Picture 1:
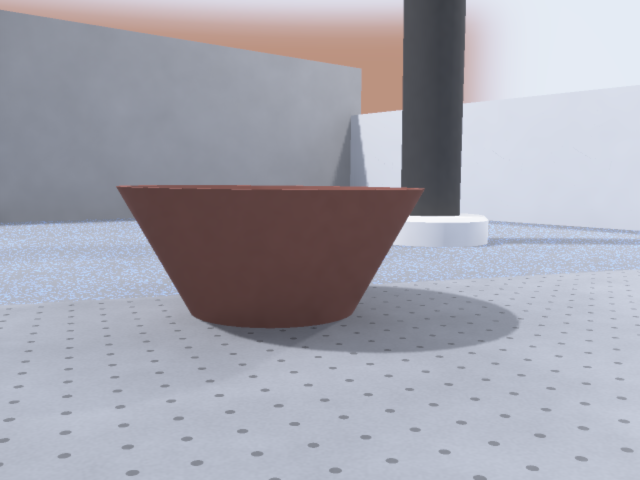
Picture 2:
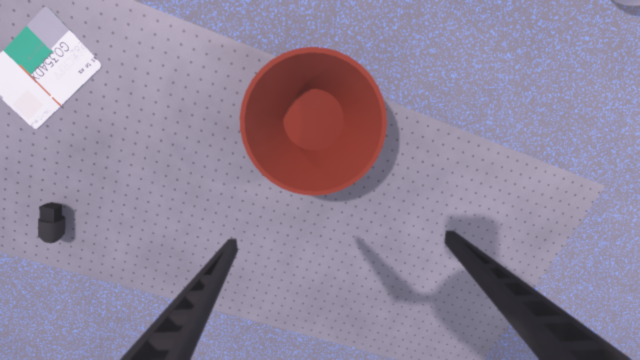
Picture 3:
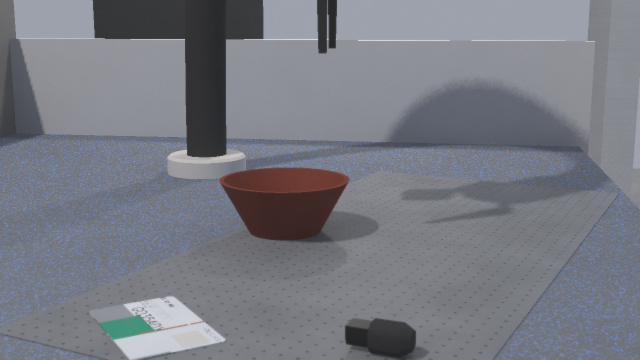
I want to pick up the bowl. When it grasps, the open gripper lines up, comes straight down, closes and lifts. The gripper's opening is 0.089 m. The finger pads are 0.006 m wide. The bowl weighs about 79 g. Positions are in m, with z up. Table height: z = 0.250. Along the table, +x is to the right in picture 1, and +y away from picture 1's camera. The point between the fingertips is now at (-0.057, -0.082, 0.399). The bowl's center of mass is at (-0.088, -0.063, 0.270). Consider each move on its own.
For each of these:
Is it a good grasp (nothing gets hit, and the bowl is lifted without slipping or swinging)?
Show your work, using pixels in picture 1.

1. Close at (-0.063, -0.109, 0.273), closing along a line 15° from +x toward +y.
Open fingertips: (191, 269) and (487, 261)
Their height above the table: 0.023 m
Way in: clear.
The fingers overlap it by 0.022 m from their tips.
They only catch its edge, so the first finger pushes it aside.
Answer: No.

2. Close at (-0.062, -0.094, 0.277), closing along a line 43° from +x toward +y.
Open fingertips: (229, 254) and (434, 235)
Their height above the table: 0.027 m
Way in: clear.
The fingers overlap it by 0.017 m from their tips.
They only catch its edge, so the first finger pushes it aside.
Answer: No.
